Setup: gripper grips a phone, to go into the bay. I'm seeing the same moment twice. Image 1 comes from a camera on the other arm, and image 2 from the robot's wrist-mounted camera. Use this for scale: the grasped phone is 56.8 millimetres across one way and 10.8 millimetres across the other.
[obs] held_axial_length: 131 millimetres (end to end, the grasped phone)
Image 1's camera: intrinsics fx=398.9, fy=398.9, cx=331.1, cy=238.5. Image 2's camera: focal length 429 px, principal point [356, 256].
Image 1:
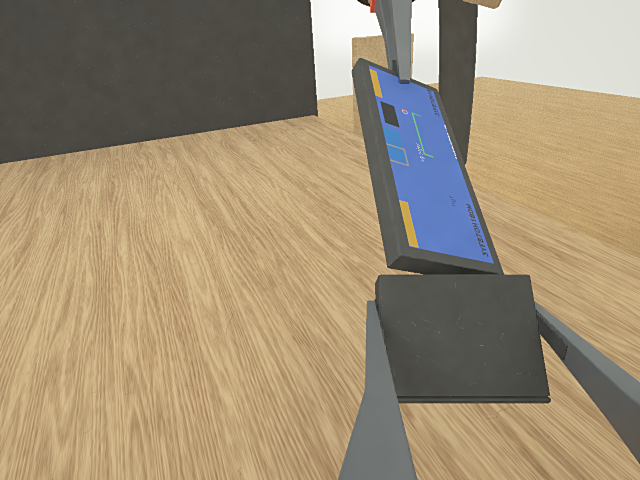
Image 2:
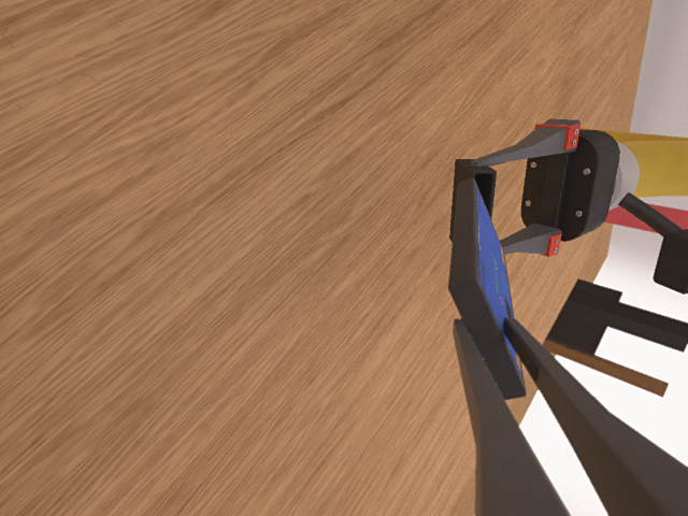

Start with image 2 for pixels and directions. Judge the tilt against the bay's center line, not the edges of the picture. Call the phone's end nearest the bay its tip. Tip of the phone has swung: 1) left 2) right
2
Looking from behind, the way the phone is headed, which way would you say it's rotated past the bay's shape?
Counterclockwise.
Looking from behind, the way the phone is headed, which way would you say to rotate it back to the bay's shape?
Clockwise.
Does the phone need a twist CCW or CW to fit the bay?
It needs a 26° twist CW.
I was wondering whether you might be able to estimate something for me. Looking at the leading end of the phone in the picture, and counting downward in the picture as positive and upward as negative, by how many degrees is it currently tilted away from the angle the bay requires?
-5°
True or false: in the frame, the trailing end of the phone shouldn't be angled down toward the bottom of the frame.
True
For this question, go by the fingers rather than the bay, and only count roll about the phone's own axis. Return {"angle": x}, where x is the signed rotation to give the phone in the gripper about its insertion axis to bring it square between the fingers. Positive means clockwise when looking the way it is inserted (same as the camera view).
{"angle": 27}
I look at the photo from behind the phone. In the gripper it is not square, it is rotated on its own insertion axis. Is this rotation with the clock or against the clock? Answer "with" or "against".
against
